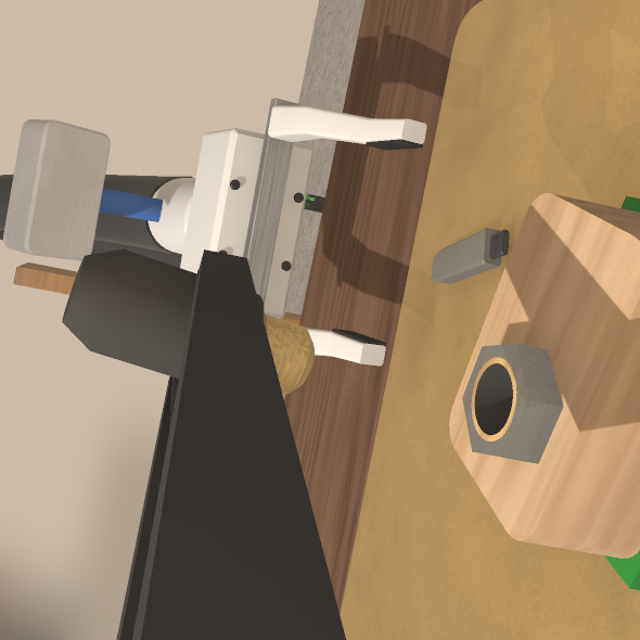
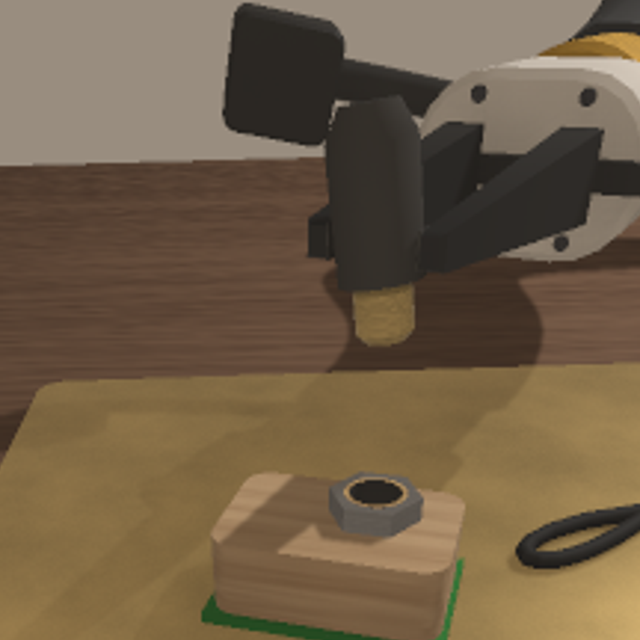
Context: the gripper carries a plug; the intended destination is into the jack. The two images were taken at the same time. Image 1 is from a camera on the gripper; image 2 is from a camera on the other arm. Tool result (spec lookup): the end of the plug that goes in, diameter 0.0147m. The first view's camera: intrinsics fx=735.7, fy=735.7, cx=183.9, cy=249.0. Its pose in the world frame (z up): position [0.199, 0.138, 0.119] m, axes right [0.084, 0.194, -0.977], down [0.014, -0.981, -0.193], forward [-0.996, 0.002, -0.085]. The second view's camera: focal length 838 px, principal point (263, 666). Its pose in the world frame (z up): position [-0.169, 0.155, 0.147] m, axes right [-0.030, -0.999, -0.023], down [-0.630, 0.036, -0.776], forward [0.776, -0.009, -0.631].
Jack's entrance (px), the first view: (493, 398)
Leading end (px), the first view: (303, 363)
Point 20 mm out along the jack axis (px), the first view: (404, 382)
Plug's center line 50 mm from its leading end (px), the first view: (76, 289)
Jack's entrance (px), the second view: (375, 492)
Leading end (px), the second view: (386, 339)
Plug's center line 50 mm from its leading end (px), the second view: (368, 104)
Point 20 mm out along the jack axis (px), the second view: (380, 425)
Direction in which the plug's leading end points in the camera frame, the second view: [0.16, 0.82, 0.56]
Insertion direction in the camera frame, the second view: [0.02, 0.78, 0.63]
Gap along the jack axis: 42.6 mm
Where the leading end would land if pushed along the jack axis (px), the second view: (375, 492)
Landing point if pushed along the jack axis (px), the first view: (493, 398)

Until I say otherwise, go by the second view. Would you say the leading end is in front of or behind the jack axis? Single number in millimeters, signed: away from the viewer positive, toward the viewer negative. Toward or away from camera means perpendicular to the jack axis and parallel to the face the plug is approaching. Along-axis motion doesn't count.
0.0

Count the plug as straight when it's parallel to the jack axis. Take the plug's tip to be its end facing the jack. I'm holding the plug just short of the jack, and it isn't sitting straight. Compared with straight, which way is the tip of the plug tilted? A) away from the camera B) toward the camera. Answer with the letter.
B

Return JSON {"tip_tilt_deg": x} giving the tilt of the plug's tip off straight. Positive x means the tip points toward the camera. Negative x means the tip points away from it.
{"tip_tilt_deg": 4}

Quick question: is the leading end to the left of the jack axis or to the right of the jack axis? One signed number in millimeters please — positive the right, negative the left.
0.0
